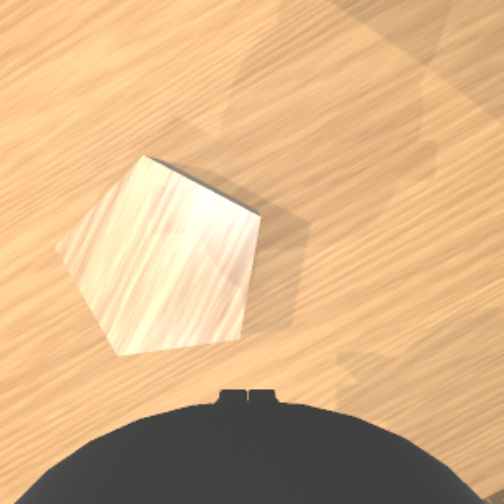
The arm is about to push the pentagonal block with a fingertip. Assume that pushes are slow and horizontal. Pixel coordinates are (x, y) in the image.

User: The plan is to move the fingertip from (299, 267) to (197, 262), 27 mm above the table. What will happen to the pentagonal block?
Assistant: It slides along with almost no turn.

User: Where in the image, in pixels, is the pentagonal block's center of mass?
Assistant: (171, 256)

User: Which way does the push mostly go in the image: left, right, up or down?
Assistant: left
